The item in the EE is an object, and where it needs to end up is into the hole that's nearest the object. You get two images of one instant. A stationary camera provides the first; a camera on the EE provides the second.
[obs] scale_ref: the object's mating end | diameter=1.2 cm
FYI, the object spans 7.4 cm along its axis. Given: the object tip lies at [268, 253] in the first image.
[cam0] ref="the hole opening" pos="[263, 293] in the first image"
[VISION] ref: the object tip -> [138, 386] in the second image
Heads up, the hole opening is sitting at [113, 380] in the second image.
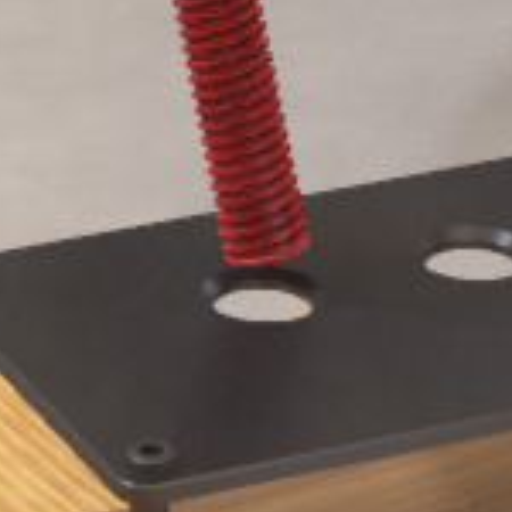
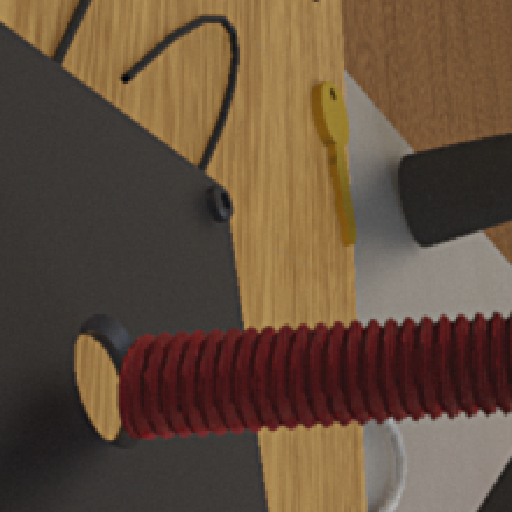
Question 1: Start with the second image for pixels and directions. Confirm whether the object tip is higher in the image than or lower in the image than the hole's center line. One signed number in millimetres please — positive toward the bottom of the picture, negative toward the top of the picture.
1.8
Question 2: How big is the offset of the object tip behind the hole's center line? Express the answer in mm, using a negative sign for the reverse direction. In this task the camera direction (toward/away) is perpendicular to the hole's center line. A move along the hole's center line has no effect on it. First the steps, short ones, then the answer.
The second image: leading end at [138, 386], hole at [113, 380]
The first image: leading end at [268, 253], hole at [263, 293]
Let g be the gap along the axis, d the offset away from the second image's camera, and s the offset downward in the second image
s ≈ 1.8 mm
In the second image it looks 2.3 mm out along the axis: 0.89 g + 0.45 d = 2.3
In the first image it looks 5.2 mm out along the axis: 0.89 g - 0.35 d + 0.28 s = 5.2
Solving: g = 4.1 mm, d = -3.0 mm
So: -3.0
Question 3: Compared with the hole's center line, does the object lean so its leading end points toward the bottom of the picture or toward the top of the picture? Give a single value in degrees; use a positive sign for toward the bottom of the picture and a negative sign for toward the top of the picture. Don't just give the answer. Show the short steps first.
Leading end at [138, 386]
30 mm back along its center line: [388, 370]
If it were straight, that would be at [375, 293]
The difference has a component of 75.9 px toward the bottom of the picture
At about 8.64 px/mm, that's 75.9 / 8.64 = 8.8 mm
Its tail end leans asin(8.8 / 30) = 17° that way, so its leading end points toward the top of the picture
So: -17
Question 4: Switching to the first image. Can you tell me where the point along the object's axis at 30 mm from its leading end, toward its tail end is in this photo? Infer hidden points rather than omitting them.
[224, 37]
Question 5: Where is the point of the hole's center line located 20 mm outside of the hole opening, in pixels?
[268, 156]
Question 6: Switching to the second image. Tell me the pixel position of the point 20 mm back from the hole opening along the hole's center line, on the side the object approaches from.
[268, 319]
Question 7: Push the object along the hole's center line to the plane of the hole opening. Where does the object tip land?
[106, 399]
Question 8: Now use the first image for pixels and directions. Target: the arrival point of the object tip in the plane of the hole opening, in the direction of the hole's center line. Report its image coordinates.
[267, 281]
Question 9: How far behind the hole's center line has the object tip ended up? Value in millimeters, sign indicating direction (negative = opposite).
3.5
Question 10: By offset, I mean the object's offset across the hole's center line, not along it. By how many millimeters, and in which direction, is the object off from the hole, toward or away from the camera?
3.5 mm away from the camera
